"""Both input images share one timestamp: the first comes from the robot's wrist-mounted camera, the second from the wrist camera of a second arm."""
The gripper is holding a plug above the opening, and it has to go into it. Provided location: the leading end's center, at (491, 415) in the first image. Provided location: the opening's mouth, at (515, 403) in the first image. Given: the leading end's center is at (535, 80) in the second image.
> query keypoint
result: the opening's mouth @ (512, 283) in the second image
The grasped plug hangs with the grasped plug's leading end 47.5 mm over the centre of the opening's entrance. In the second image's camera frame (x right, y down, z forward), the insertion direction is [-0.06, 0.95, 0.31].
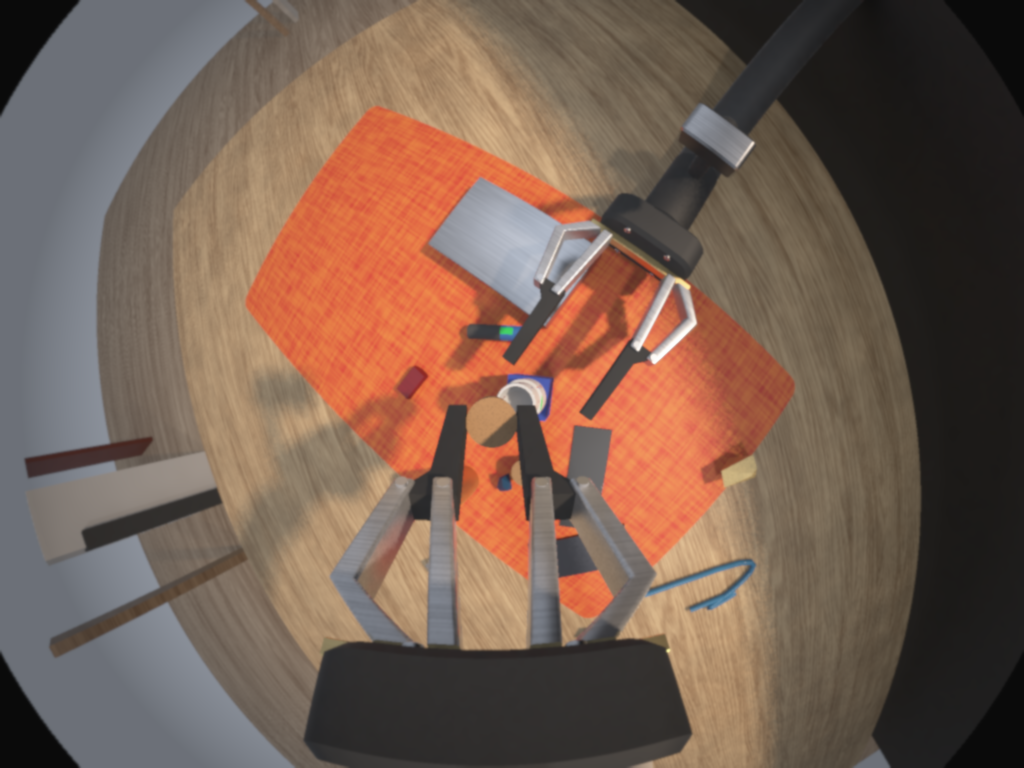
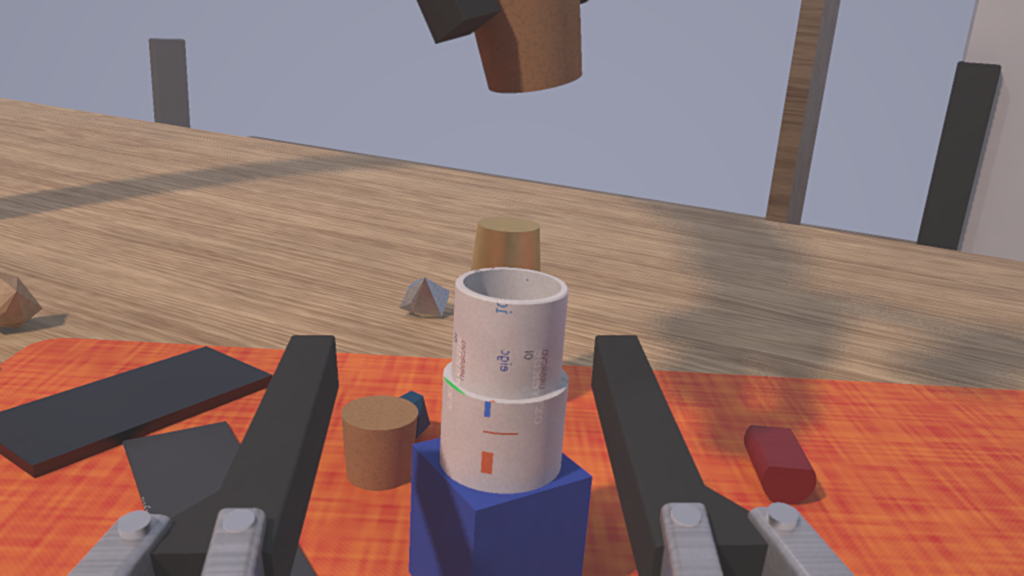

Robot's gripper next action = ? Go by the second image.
Swing the plug's rear end 12.2° to the right and 8.1° away from the viewer, pivoting on its leading end. Shift the plug 2 mm to the left and 4 mm toward the viewer. Then guide it straight in.
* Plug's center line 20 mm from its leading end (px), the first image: (491, 421)
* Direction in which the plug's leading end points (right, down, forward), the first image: [-0.06, -0.07, 1.00]
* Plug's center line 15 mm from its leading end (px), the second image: (525, 12)
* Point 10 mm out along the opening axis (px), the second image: (515, 243)
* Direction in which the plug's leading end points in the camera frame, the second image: [0.15, 0.89, 0.43]
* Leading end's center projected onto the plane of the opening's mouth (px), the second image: (520, 279)
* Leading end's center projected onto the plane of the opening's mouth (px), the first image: (509, 406)

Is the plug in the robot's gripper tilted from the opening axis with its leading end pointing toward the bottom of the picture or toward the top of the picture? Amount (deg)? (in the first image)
Up, 1.7°

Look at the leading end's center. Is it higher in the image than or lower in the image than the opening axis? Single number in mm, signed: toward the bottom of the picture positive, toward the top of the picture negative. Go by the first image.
+2

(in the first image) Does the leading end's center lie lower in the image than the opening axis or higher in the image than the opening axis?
Lower
